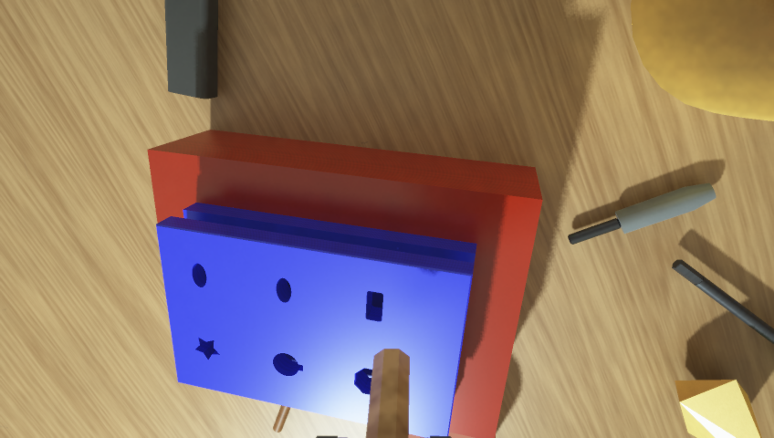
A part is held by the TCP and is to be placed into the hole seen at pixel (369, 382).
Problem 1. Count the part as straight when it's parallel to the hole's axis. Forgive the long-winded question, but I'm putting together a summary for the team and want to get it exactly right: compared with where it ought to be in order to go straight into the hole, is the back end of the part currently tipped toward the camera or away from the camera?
Away
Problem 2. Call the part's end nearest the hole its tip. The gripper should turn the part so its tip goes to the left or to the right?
So the tip goes to the right.
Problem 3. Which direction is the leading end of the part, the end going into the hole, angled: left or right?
left
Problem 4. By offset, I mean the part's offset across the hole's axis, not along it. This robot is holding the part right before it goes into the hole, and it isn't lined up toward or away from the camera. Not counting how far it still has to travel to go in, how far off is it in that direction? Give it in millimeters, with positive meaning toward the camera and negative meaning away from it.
+25.1 mm
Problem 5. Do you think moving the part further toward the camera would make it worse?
Yes
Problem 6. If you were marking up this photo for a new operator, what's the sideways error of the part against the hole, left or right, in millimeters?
Right, 3.8 mm
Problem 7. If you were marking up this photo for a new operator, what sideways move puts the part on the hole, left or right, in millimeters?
Left, 3.8 mm
